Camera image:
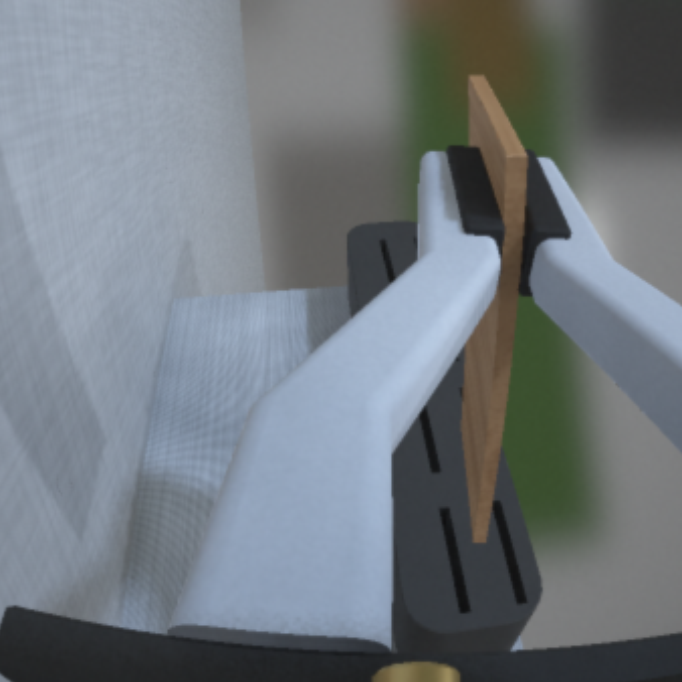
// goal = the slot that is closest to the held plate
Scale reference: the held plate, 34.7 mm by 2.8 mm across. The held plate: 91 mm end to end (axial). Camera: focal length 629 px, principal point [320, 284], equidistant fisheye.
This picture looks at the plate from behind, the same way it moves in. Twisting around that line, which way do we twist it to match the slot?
Counterclockwise.
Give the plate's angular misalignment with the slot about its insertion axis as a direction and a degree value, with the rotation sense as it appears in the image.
clockwise 7 deg
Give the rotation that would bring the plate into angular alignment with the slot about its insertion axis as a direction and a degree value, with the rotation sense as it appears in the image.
anticlockwise 7 deg
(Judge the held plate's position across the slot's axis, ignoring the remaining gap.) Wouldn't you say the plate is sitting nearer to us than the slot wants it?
No
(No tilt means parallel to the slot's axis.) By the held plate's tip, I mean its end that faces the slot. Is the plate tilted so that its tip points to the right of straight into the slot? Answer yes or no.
yes
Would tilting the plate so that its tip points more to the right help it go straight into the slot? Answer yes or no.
no
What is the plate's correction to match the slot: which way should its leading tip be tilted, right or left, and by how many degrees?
Left, 4 degrees
